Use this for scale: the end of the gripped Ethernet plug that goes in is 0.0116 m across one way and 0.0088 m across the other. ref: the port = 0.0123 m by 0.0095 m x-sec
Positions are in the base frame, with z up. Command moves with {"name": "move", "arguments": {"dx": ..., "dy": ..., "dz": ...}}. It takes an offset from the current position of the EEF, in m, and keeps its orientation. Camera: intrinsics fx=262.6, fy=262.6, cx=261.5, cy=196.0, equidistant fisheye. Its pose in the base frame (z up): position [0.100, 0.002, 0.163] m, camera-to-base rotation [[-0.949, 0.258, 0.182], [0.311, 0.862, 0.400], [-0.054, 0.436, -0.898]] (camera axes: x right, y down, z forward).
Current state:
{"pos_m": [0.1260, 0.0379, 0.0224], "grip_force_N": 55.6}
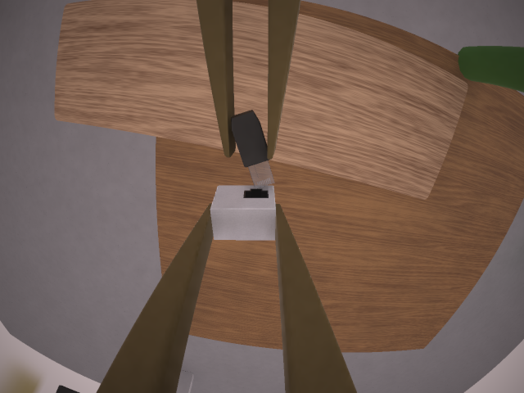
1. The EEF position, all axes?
[0.1260, 0.0379, 0.0224]
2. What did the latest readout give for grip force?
55.6 N
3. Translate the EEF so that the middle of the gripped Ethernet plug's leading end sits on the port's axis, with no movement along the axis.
{"name": "move", "arguments": {"dx": 0.0044, "dy": -0.0011, "dz": 0.0066}}
